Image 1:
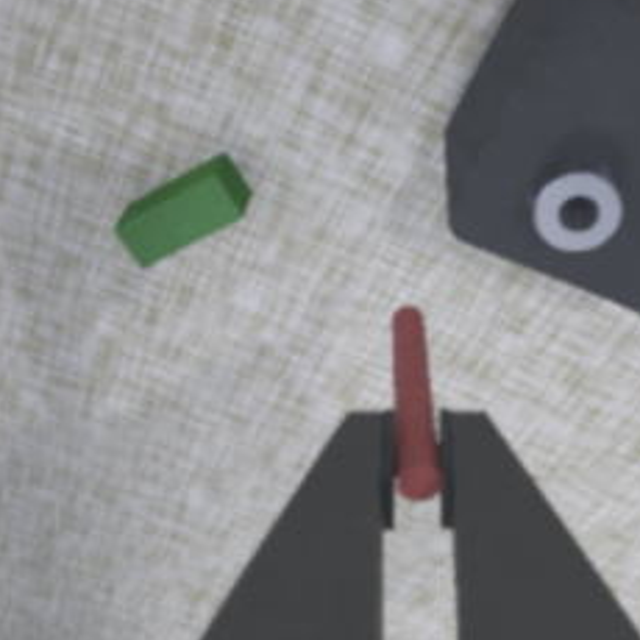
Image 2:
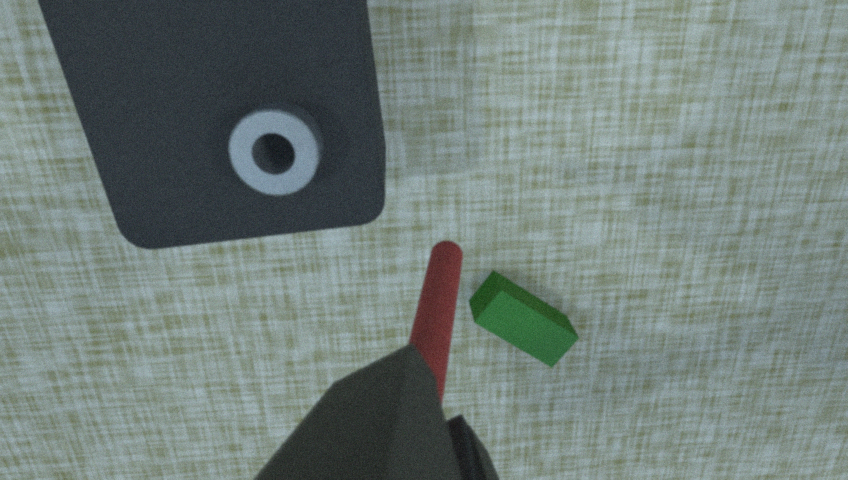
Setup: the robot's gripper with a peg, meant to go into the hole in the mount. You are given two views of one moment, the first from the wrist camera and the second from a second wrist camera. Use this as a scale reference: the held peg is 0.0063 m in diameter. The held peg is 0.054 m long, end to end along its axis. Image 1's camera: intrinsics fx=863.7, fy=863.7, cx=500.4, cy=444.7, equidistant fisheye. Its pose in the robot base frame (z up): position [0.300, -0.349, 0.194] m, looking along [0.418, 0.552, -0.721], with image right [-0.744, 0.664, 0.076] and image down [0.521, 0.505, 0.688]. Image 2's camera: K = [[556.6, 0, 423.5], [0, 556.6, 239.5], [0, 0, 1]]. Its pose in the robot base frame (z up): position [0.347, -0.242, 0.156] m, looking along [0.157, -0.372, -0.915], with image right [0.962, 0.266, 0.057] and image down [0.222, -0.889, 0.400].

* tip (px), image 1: [407, 320]
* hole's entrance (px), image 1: [578, 214]
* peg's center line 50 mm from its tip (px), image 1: [417, 466]
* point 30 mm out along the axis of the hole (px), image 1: [606, 303]
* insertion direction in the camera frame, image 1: [-0.08, -0.69, 0.72]
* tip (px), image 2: [446, 254]
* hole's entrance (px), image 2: [273, 154]
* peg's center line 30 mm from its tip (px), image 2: [427, 353]
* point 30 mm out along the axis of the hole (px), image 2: [232, 209]
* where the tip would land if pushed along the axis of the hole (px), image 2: [443, 238]
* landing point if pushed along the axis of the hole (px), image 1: [408, 297]
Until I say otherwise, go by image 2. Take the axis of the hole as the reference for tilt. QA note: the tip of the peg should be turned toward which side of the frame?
Left
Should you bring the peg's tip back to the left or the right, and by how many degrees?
The left, 10°
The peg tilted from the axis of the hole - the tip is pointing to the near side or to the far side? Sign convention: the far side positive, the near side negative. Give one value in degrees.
-6
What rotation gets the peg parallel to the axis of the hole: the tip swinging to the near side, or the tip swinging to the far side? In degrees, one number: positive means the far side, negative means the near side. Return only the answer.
6
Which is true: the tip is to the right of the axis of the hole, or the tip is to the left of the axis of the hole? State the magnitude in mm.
right, 35.1 mm
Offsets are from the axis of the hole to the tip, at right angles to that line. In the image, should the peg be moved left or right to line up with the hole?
Left
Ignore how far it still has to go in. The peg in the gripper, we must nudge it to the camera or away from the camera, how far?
To the camera, 12.5 mm.
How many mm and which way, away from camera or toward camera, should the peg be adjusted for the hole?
12.5 mm toward the camera.
